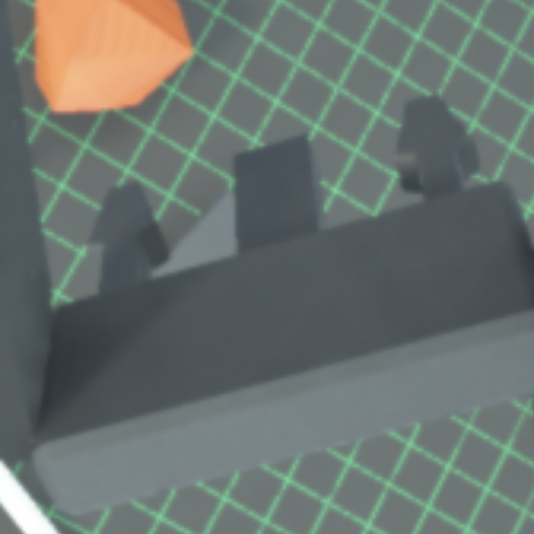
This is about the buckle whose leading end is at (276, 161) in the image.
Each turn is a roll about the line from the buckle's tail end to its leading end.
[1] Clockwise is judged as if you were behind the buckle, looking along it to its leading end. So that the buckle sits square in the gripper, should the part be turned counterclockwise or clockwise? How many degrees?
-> clockwise, 18°

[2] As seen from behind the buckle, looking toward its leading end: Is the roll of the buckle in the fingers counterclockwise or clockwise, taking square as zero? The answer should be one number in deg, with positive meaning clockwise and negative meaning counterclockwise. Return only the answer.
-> -18

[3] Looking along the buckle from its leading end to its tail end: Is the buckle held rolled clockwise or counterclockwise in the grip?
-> clockwise

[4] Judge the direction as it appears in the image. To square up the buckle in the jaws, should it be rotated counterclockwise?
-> no
